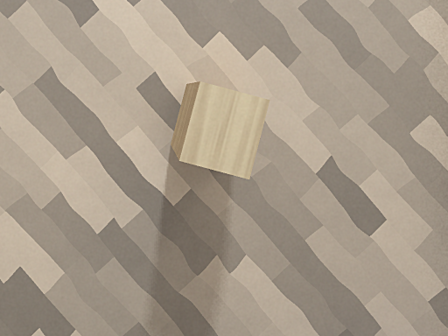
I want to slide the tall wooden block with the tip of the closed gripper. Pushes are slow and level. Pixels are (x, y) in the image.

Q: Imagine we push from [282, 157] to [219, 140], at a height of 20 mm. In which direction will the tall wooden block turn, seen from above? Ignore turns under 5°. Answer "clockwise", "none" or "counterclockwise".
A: clockwise
